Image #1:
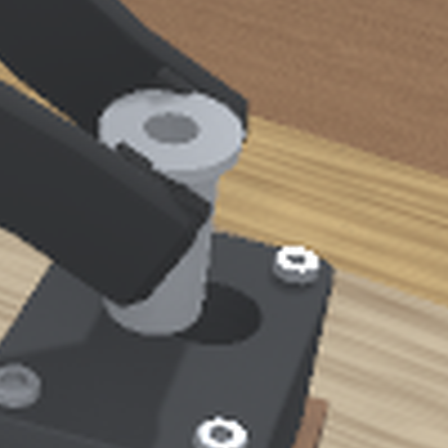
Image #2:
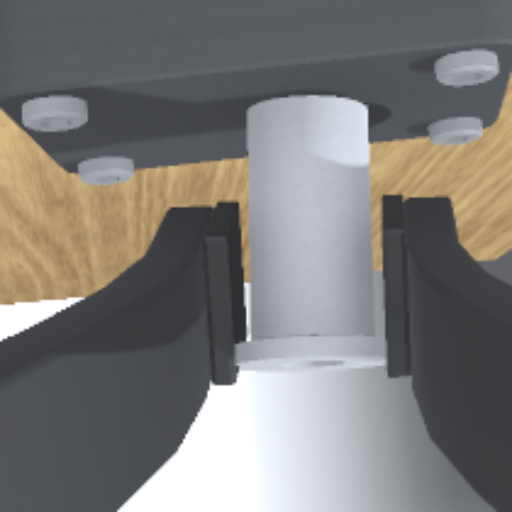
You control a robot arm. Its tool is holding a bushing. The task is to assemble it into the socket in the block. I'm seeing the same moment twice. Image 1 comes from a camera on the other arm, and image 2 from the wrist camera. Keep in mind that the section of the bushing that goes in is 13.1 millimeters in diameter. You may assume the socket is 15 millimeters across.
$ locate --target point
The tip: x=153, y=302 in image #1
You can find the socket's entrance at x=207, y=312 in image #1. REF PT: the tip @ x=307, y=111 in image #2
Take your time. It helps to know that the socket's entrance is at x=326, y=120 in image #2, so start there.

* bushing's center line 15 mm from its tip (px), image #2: x=310, y=246
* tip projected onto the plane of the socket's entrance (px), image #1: x=153, y=306
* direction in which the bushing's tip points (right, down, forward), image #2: [-0.05, -0.97, 0.25]

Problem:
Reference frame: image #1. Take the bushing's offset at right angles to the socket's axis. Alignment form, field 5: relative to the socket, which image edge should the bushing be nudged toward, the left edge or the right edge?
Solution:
Right edge

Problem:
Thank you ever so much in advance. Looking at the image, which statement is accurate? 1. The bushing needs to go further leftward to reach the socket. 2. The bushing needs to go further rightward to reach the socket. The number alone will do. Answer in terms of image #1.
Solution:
2
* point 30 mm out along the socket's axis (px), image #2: x=355, y=383

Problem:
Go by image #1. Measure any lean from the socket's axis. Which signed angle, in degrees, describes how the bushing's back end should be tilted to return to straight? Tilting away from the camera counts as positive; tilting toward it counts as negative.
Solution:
+4°

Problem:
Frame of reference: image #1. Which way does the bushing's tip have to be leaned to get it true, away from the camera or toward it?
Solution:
Toward
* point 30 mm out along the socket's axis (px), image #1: x=239, y=112
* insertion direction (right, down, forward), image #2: [-0.12, -0.96, 0.24]
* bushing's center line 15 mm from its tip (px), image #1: x=163, y=212
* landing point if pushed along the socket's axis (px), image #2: x=307, y=105
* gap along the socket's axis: 0.7 mm
